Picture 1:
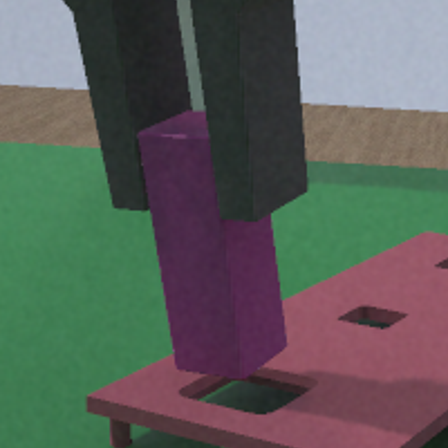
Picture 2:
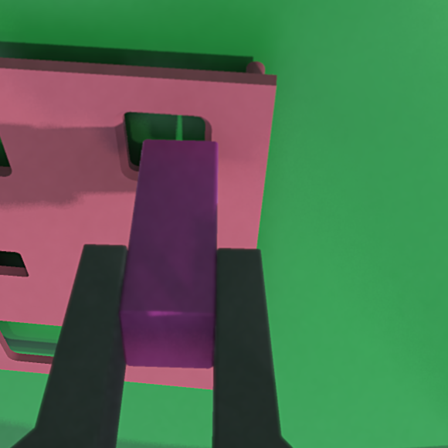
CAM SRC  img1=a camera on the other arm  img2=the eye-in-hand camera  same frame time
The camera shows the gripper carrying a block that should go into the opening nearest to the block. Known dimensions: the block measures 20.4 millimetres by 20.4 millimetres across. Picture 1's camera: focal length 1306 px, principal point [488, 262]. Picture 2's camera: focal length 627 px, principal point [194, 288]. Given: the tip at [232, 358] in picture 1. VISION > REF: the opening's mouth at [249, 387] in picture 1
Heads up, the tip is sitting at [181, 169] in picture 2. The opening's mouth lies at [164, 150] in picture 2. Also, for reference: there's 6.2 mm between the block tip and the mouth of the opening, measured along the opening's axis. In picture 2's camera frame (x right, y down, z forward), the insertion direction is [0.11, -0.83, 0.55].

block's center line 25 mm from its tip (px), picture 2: [176, 231]
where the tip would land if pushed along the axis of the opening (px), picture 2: [183, 153]
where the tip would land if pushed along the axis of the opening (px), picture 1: [232, 381]
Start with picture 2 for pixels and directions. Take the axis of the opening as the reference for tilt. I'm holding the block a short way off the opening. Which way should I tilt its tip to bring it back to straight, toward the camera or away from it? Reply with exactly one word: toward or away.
toward
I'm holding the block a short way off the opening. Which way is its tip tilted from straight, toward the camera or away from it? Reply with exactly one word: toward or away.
away
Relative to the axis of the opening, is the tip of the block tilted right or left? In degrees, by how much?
3 degrees left
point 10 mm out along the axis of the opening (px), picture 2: [159, 175]
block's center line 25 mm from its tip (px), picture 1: [219, 264]
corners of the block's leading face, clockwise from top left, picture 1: [176, 369], [222, 337], [287, 346], [243, 380]
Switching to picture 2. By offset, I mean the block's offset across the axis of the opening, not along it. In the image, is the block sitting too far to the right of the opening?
Yes
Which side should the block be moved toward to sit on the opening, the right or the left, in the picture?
left
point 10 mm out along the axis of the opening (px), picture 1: [249, 349]
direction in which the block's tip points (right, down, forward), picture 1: [0.06, 0.93, 0.36]
